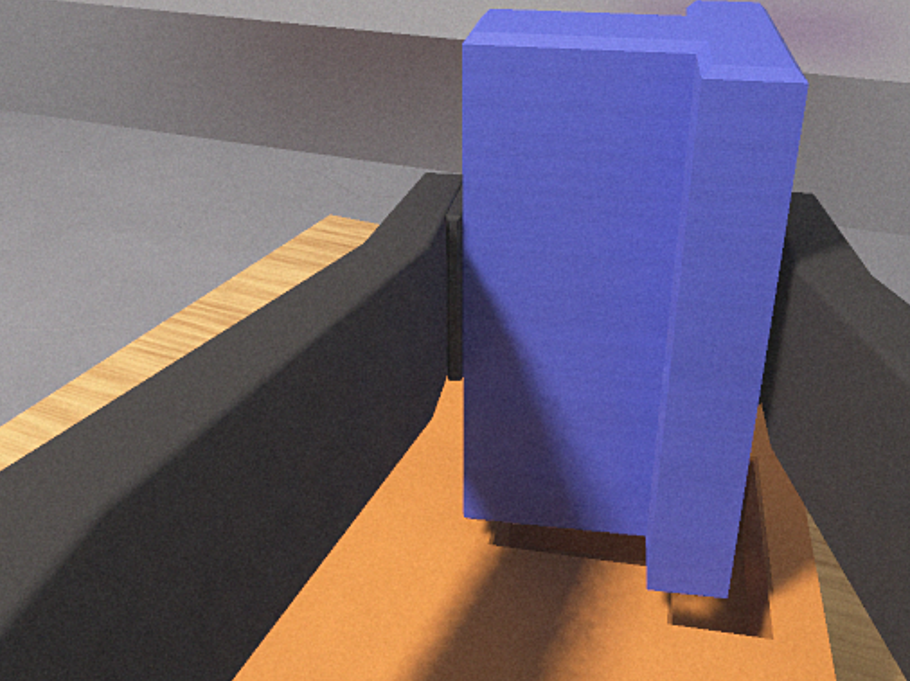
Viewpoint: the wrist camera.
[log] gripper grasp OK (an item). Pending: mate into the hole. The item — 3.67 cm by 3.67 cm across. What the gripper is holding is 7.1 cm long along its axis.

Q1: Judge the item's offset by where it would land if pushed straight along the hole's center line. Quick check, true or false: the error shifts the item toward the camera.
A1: True

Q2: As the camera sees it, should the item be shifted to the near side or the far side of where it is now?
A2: the far side

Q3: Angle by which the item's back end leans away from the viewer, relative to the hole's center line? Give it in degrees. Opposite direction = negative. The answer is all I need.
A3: -0.6

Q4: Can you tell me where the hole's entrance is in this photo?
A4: (630, 519)

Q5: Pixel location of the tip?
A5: (592, 501)

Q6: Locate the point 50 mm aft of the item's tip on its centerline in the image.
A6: (614, 191)

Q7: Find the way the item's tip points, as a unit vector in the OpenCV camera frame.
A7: [-0.01, 0.90, 0.44]

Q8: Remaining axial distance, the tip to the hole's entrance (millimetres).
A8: 3.8 mm

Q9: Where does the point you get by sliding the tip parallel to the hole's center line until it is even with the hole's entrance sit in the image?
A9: (590, 521)
